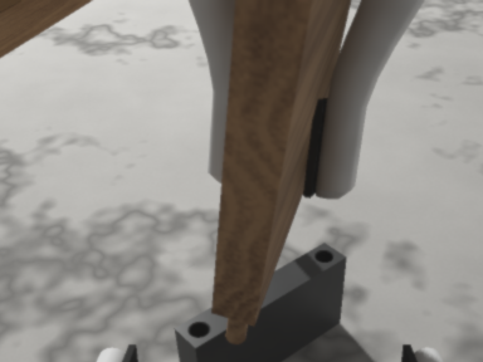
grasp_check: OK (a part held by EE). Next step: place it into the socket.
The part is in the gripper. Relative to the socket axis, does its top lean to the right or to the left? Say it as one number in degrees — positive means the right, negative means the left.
7
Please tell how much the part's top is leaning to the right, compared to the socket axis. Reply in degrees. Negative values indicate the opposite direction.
7
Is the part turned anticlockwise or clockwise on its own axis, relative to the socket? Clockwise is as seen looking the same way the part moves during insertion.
anticlockwise
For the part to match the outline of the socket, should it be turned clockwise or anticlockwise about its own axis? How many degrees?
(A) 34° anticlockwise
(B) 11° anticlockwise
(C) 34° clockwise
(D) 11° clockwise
C
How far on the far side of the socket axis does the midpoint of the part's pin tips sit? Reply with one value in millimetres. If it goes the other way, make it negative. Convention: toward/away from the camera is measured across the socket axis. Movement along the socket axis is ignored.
2.5
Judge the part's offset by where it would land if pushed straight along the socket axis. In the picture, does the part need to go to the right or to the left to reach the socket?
It needs to go to the right.
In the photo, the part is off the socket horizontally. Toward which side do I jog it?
The right side
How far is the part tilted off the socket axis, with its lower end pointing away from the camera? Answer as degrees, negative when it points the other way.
11
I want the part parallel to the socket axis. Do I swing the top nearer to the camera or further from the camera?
further
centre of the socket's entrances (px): (265, 290)
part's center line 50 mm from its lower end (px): (289, 105)
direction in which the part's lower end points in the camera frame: [-0.11, 0.59, 0.80]
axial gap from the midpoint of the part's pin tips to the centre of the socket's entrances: 4.2 mm
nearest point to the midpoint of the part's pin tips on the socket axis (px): (265, 278)
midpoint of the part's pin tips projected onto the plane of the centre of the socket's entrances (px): (261, 284)
